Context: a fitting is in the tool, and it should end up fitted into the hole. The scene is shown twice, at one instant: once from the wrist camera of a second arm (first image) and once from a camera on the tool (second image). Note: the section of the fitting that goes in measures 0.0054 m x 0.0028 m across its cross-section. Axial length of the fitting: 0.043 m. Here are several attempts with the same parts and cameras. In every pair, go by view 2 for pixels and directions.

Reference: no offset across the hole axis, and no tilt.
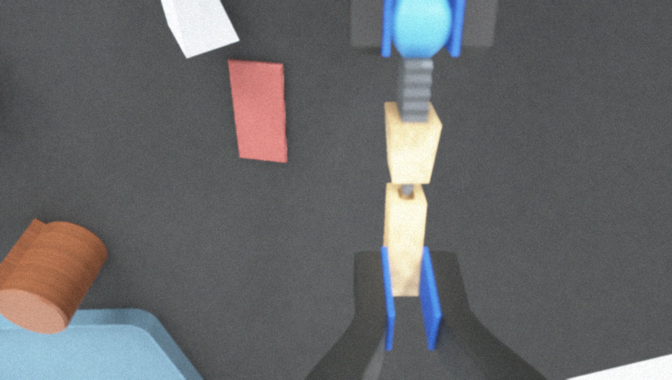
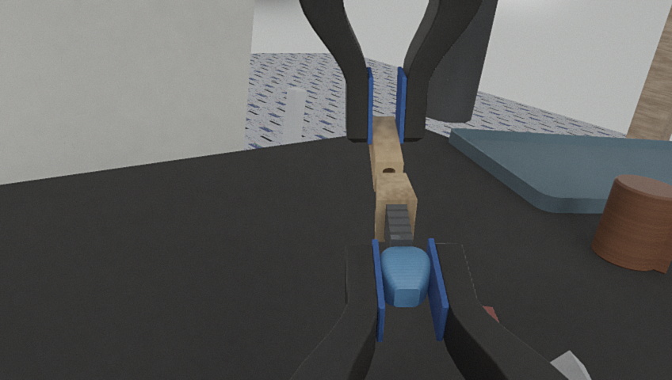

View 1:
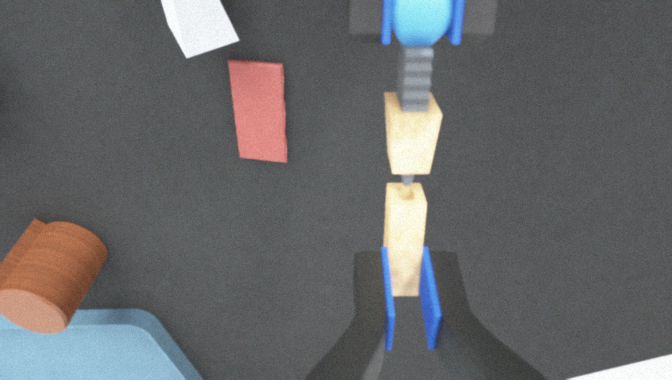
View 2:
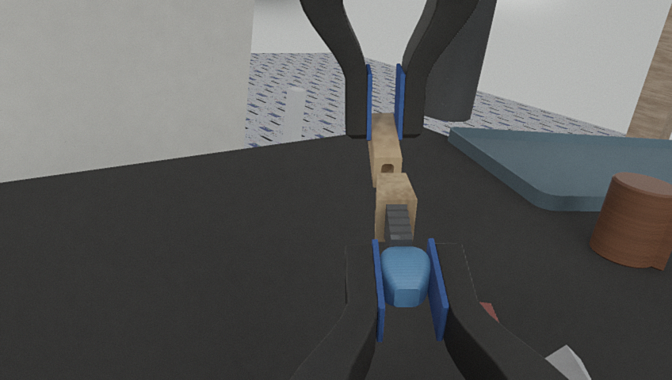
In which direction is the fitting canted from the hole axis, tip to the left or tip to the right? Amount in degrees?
0°
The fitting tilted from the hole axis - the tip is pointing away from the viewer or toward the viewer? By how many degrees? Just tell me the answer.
0°
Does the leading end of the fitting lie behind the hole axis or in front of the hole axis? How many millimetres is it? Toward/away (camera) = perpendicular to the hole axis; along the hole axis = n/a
0.1 mm in front
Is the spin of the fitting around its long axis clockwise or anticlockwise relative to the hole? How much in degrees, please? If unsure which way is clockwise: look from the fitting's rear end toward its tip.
0°
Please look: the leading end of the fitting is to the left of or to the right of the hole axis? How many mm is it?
0.2 mm right
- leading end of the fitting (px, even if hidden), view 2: (388, 178)
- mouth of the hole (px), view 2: (387, 172)
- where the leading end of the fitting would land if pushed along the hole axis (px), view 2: (387, 172)

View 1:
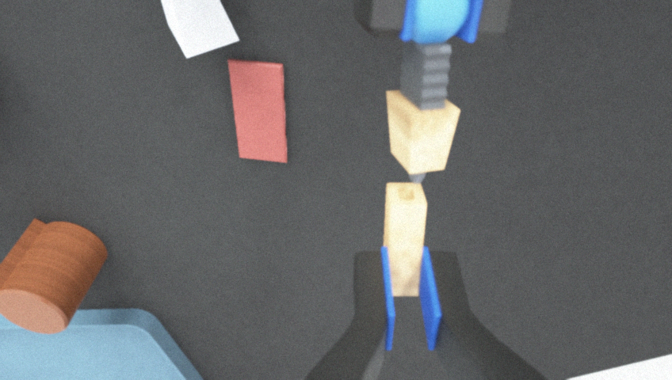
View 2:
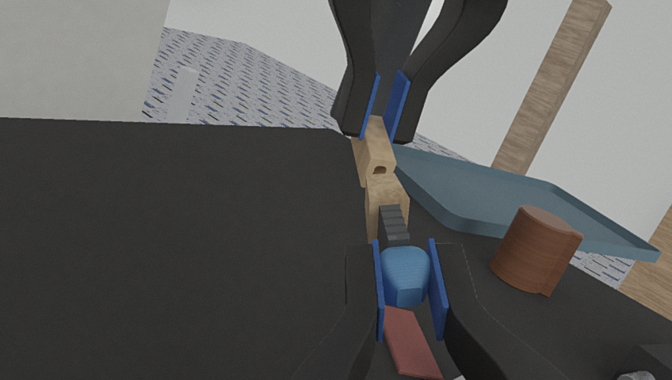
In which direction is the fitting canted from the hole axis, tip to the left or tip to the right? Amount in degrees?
1° left
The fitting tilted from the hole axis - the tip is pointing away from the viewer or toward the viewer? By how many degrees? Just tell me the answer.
1° away
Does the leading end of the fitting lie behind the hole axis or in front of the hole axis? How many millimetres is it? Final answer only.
1.7 mm in front
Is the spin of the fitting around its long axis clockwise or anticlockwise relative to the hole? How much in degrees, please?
15° anticlockwise
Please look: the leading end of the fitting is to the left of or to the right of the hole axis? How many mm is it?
0.9 mm left
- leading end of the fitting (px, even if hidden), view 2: (376, 179)
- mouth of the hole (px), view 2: (378, 174)
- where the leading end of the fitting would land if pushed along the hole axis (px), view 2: (374, 171)
